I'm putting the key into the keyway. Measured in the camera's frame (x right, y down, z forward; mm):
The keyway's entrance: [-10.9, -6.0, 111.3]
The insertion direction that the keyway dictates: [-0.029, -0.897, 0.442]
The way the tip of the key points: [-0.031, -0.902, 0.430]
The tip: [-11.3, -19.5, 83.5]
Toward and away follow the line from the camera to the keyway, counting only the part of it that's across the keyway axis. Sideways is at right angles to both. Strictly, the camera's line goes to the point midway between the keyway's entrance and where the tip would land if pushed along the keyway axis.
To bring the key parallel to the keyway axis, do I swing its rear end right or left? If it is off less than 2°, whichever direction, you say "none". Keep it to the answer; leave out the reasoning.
none
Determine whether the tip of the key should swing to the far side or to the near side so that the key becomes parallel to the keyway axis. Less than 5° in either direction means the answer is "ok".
ok
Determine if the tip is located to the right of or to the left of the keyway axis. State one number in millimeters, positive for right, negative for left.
-4
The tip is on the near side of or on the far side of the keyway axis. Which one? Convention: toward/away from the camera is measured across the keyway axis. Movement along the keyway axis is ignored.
near side
